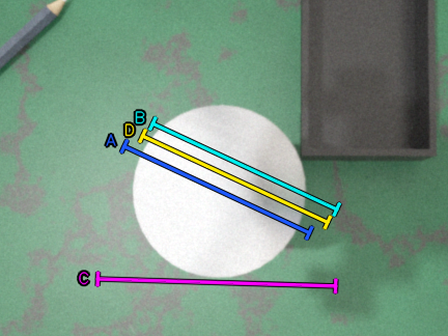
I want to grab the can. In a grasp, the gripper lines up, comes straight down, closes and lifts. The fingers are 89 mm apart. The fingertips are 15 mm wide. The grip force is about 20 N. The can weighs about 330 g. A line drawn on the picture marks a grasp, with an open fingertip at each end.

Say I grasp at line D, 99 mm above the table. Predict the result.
It's held firmly, and lifts cleanly.
